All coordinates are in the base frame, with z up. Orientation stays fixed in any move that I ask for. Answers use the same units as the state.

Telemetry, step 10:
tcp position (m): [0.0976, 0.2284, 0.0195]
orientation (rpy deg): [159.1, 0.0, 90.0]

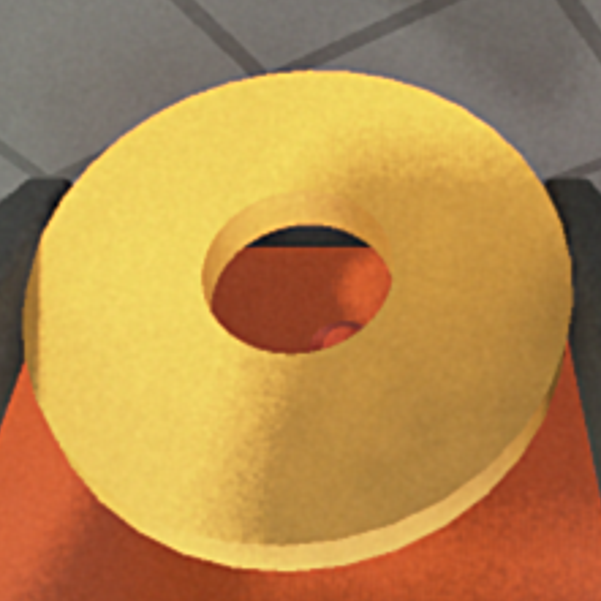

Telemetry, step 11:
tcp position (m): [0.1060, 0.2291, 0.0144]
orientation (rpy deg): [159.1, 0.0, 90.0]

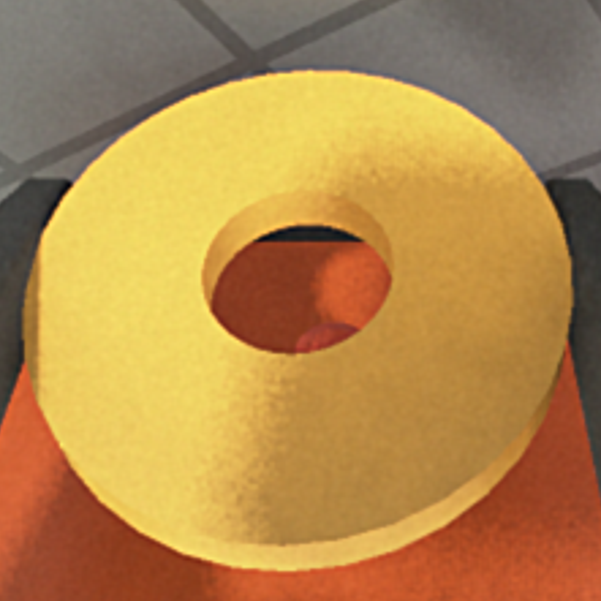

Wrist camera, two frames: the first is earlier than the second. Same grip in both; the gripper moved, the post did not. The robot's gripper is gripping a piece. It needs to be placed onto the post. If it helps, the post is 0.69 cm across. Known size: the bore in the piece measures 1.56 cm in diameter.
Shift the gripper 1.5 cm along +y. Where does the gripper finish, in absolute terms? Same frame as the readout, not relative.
[0.1060, 0.2441, 0.0144]

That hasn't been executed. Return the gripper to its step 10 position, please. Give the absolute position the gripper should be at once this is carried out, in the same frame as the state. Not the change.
[0.0976, 0.2284, 0.0195]
